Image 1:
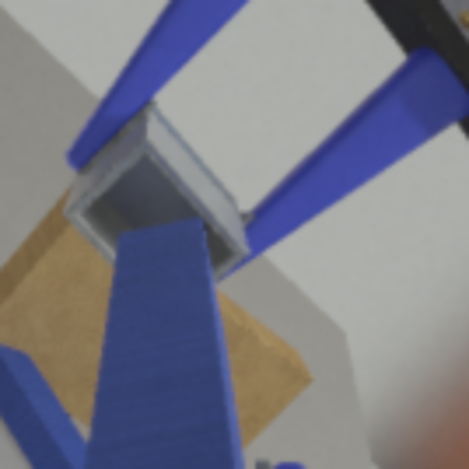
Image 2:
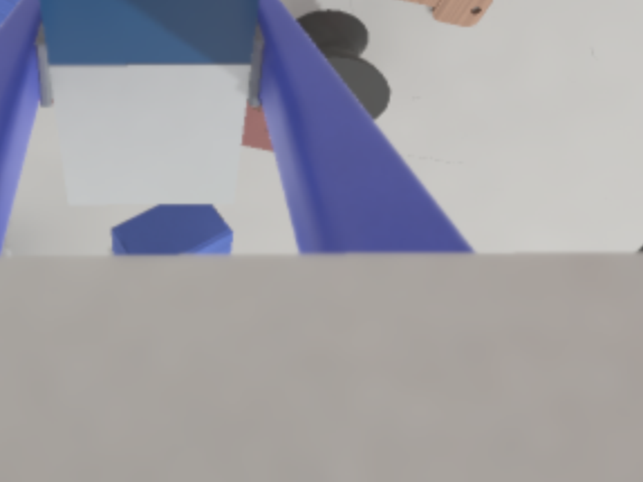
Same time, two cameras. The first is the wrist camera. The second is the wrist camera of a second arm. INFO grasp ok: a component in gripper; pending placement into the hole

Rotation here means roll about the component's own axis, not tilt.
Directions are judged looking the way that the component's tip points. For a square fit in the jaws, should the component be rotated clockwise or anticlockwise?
clockwise

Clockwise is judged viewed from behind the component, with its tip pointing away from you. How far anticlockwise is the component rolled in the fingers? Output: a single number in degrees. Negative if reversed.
10
